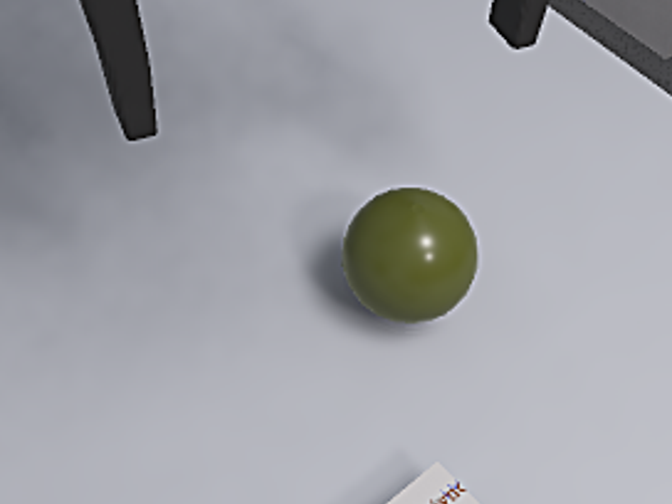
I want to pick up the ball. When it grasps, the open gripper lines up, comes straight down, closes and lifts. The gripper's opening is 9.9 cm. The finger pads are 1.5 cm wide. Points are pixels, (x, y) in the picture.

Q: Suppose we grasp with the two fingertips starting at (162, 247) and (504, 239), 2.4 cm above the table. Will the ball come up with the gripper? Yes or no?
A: Yes
